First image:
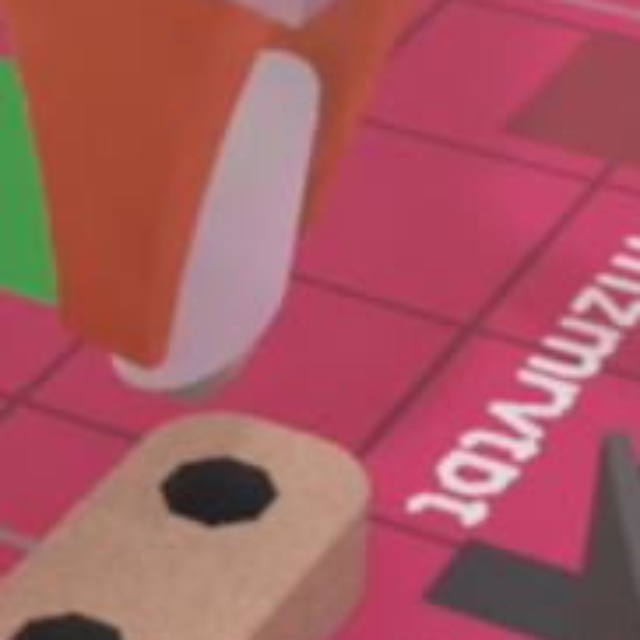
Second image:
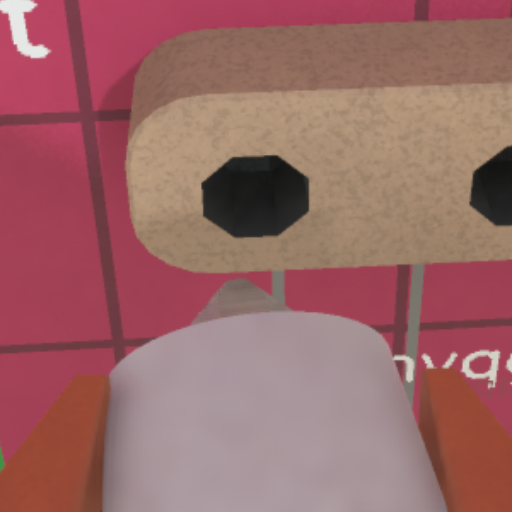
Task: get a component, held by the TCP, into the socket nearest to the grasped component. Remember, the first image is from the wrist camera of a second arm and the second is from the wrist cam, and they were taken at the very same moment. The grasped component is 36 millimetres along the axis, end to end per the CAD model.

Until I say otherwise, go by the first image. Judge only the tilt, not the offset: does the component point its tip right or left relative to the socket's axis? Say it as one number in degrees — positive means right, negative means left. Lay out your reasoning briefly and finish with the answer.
Tip at (188, 389)
30 mm back along its center line: (220, 175)
If it were straight, that would be at (188, 147)
The difference has a component of 31.4 px right
At about 9.92 px/mm, that's 31.4 / 9.92 = 3.2 mm
Its tail end leans asin(3.2 / 30) = 6° that way, so its tip points left
Final answer: -6
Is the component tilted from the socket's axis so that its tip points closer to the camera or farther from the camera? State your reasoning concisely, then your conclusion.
If it were straight, the component would be seen about 55° from end-on
It's seen about 47° from end-on
Its tail end leans 55 - 47 = 8° closer to the camera, so its tip points farther from the camera
Final answer: farther
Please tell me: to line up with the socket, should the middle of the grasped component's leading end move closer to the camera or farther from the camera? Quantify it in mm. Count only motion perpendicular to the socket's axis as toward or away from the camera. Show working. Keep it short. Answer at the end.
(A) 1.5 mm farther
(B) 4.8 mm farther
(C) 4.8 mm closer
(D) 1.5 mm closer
The first image: tip at (188, 389), socket at (218, 491)
The second image: tip at (237, 297), socket at (255, 197)
Let g be the gap along the axis, d the offset away from the first image's camera, and s the offset to the right in the first image
s ≈ -3.4 mm
In the first image it looks 11.0 mm out along the axis: 0.8 g + 0.6 d = 11.0
In the second image it looks -2.7 mm across the axis (right is positive): -0.89 d - 0.46 s = -2.7
Solving: g = 10.2 mm, d = 4.8 mm
Final answer: C
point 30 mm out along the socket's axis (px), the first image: (221, 258)
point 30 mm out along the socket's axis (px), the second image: (268, 419)
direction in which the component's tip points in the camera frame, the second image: [-0.14, -0.35, 0.93]
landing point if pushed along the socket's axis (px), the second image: (235, 232)
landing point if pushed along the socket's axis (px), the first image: (188, 465)
